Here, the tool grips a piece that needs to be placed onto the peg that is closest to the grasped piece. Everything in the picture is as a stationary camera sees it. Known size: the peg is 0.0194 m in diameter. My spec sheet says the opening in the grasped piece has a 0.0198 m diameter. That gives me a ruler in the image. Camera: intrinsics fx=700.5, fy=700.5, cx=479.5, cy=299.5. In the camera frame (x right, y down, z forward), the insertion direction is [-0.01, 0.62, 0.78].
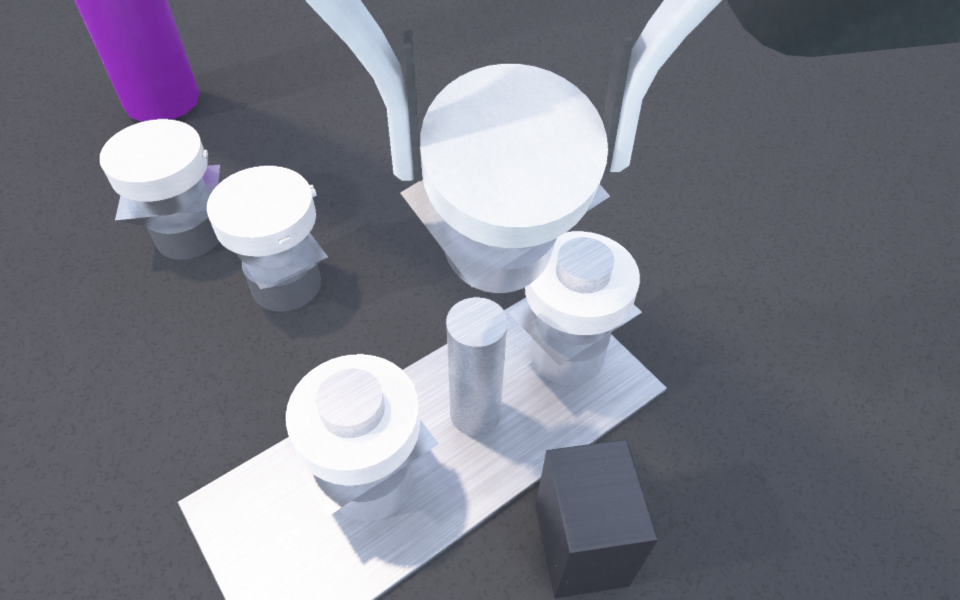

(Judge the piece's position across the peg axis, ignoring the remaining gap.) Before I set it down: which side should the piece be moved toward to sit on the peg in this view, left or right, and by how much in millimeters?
Left, 5 millimeters

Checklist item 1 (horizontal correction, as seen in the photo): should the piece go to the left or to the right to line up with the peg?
Left

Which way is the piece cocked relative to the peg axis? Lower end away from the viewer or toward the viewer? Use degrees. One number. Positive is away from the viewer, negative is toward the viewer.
19

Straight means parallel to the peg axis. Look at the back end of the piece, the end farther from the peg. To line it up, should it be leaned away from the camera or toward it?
Away

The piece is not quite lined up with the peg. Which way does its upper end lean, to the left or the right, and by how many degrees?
To the right, 2°

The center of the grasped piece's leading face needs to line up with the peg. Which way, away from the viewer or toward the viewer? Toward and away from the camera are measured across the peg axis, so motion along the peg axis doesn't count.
toward

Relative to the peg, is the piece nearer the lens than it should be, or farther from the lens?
Farther

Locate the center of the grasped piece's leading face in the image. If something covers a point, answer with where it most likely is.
(498, 242)

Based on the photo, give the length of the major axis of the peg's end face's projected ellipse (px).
61 px

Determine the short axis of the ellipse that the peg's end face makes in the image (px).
49 px

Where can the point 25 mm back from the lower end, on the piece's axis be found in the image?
(504, 200)

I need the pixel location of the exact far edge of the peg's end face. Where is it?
(477, 297)

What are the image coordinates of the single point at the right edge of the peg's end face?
(507, 322)

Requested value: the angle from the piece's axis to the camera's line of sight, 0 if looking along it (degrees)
24°

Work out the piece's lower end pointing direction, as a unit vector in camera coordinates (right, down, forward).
[-0.04, 0.33, 0.94]

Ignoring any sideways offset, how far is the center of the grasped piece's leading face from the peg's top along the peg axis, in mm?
36 mm

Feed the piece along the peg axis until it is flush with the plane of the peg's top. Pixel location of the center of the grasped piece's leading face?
(494, 319)
